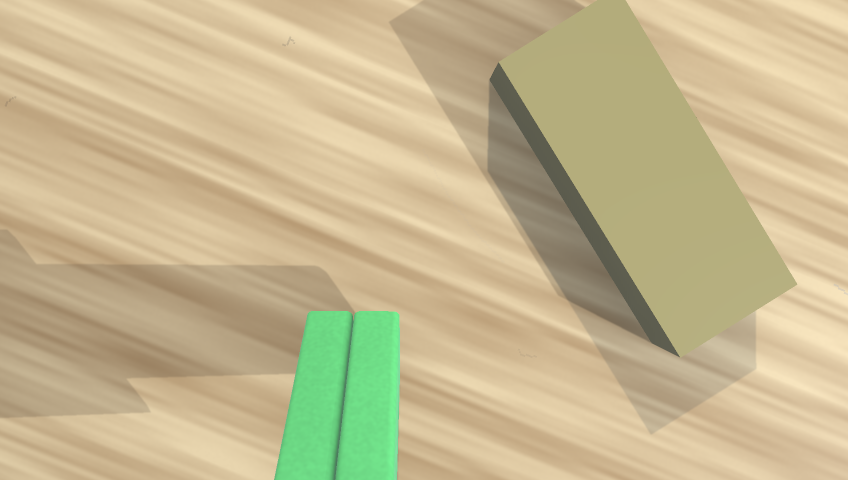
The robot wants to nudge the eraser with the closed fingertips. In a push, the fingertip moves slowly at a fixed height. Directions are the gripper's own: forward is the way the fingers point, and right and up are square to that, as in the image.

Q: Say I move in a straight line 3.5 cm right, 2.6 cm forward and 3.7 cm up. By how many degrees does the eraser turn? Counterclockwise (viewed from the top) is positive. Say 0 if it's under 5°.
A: -28

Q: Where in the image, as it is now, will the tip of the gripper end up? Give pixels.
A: (559, 84)
